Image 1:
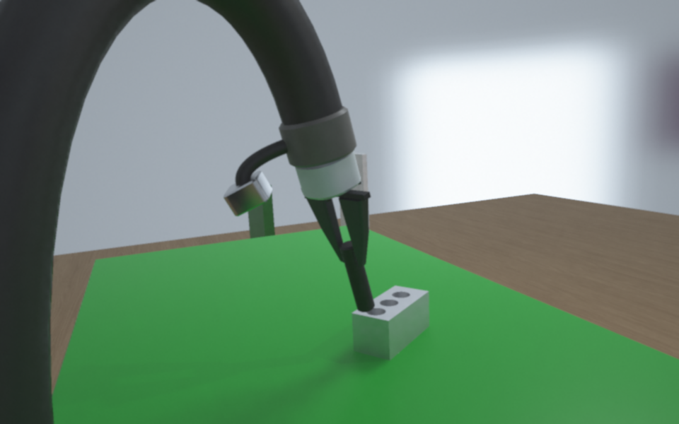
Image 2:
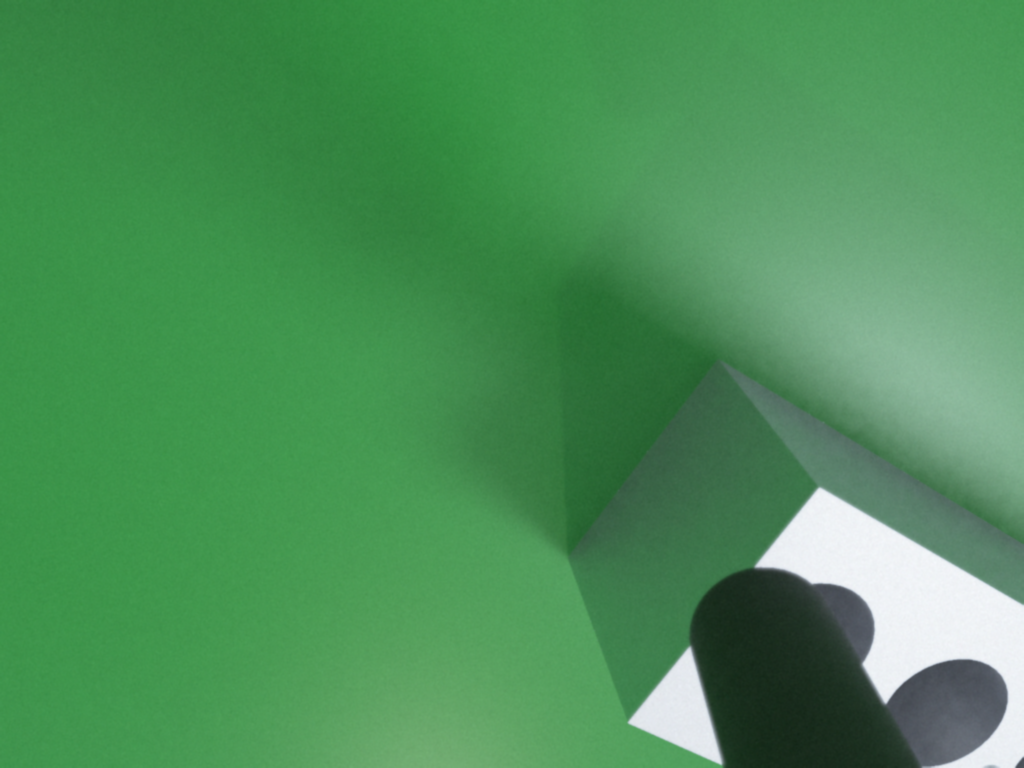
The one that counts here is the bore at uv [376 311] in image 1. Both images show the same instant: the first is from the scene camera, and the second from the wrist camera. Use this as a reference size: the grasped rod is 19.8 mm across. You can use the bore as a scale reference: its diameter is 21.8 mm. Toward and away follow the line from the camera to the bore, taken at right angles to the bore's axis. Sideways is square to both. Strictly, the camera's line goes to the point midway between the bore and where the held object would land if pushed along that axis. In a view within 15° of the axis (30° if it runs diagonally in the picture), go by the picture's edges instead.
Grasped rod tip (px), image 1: x=366, y=308
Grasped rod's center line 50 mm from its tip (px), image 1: x=355, y=268
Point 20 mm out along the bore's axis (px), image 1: x=375, y=294
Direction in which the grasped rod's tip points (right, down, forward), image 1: [0.25, 0.91, 0.34]
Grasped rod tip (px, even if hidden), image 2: x=759, y=628
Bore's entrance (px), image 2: x=806, y=643
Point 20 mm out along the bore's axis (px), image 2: x=862, y=734
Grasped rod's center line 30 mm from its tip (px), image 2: x=806, y=743
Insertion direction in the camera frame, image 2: [-0.16, -0.42, 0.89]
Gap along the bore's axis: 9.0 mm
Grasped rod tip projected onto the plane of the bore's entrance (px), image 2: x=737, y=590
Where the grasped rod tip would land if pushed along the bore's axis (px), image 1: x=366, y=316
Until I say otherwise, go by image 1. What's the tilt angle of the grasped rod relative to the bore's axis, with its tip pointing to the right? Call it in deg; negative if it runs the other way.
11
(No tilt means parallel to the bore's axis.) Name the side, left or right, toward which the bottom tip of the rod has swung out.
right
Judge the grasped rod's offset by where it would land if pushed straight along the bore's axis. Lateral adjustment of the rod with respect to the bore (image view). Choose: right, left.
Right
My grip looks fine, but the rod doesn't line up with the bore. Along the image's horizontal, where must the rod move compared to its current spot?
To the right of it.
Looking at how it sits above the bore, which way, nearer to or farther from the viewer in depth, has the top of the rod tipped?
Toward the viewer
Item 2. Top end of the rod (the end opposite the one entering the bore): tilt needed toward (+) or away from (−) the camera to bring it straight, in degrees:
-11°
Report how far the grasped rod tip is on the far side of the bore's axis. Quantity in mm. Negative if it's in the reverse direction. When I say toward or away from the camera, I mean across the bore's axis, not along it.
-12.1
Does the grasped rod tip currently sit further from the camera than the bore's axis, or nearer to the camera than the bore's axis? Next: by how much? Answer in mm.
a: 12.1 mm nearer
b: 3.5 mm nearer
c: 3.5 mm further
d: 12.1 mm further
a
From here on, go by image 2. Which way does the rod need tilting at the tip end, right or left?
Left
